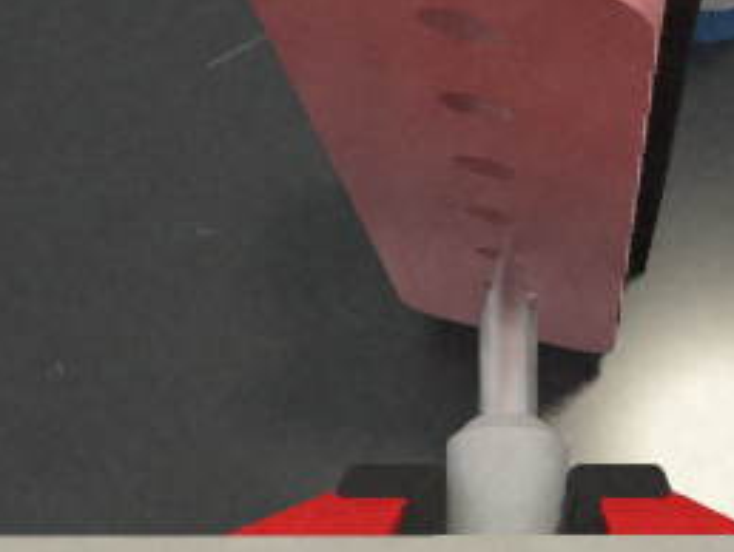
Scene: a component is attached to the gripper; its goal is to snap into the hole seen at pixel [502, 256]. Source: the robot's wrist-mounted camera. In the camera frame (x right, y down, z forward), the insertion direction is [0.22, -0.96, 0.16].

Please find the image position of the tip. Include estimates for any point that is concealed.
(509, 238)
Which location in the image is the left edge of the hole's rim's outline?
(475, 249)
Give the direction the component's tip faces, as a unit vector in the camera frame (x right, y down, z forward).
[-0.03, -0.93, 0.35]
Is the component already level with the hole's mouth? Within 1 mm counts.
yes
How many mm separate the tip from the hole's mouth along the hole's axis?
0.3 mm
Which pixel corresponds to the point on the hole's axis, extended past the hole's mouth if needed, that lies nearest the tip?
(501, 258)
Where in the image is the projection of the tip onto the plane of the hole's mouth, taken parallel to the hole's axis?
(509, 236)
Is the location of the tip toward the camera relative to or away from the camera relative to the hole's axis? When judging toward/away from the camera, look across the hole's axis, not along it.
toward
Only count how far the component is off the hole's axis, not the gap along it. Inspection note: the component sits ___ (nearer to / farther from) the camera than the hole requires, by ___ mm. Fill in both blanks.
Nearer to, 10.5 mm
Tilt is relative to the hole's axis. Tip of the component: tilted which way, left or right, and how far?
12° to the left
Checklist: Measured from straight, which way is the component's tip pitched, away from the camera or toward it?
The tip is pitched 14° away from the camera.
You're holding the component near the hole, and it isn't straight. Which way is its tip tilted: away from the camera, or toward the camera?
away
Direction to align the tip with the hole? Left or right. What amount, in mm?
left, 0.2 mm
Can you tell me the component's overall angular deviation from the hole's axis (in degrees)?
18°
